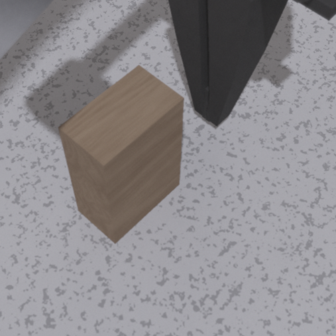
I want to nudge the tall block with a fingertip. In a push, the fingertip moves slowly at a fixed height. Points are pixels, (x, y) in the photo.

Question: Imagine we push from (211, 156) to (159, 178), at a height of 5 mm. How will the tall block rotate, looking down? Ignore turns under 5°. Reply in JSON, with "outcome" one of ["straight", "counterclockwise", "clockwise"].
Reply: {"outcome": "straight"}

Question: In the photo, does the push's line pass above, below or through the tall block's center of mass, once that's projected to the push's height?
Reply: Through it

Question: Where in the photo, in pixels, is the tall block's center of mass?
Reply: (126, 159)

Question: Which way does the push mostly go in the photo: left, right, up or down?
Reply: left
